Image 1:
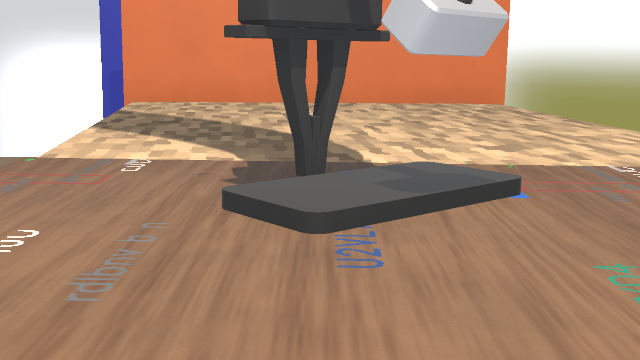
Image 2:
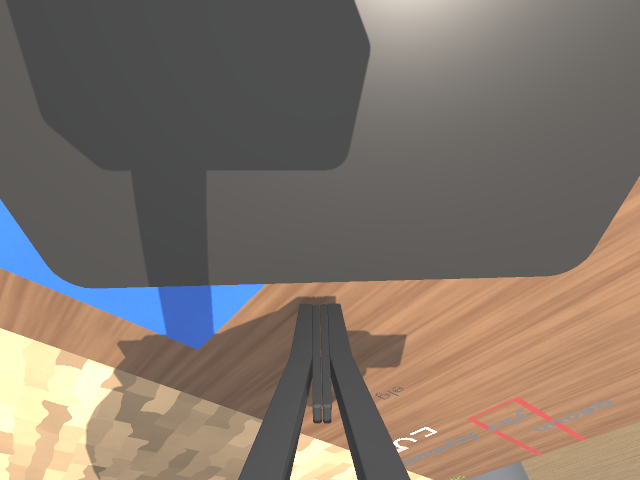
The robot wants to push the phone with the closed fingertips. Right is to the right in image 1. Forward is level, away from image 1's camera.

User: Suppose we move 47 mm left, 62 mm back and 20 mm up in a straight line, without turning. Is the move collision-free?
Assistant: Yes
